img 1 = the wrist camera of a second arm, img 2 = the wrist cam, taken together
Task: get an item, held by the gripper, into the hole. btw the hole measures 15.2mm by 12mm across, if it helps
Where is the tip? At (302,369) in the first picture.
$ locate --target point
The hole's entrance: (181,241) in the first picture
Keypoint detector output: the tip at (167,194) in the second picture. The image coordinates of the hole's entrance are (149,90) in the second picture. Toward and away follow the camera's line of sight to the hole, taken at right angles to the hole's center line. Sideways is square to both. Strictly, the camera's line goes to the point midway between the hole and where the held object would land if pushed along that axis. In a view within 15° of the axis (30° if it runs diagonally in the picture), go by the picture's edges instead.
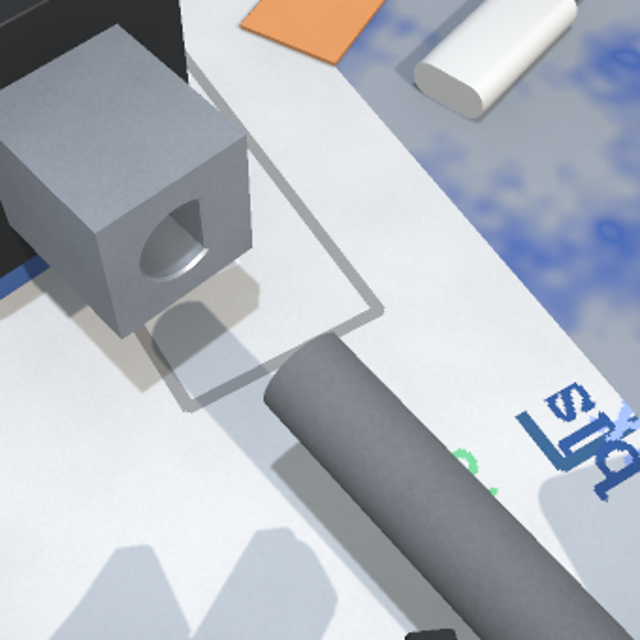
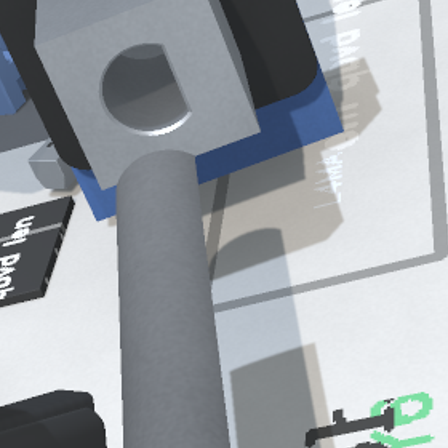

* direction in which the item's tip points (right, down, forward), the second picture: [-0.04, -0.52, 0.86]
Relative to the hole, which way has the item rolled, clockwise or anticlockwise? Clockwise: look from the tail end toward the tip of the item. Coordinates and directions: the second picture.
clockwise
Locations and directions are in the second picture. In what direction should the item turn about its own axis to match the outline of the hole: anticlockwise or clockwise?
anticlockwise
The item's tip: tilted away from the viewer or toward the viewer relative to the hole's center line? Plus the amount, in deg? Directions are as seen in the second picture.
toward, 3°
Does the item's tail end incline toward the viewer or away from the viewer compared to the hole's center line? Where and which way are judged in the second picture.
away
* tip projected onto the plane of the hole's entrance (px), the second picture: (157,110)
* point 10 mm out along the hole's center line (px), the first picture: (223,280)
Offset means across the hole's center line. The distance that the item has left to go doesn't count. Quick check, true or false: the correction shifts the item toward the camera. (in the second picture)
True
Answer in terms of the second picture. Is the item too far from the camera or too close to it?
Too far from the camera, by 3.7 mm.
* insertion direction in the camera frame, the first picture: [-0.68, -0.63, 0.38]
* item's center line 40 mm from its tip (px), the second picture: (183,373)
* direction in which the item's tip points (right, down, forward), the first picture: [-0.65, -0.67, 0.35]
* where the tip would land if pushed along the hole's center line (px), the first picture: (182,256)
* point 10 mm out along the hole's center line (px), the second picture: (153,117)
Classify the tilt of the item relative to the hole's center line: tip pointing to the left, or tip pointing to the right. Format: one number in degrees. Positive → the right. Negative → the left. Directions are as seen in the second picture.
1
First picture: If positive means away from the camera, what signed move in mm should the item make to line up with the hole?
-3.4 mm
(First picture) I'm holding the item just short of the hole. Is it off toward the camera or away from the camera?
It's off away from the camera.
